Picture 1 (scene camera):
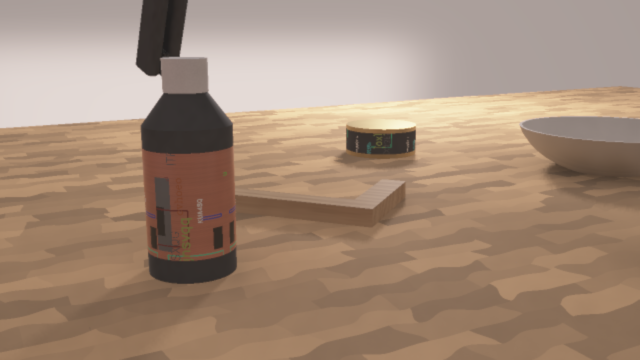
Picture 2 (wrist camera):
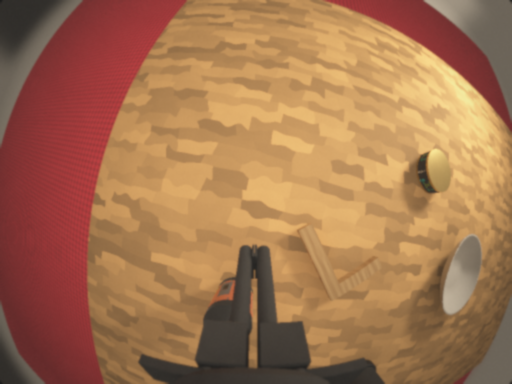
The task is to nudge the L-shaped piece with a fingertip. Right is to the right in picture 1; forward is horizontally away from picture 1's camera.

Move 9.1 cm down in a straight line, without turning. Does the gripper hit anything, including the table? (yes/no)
no
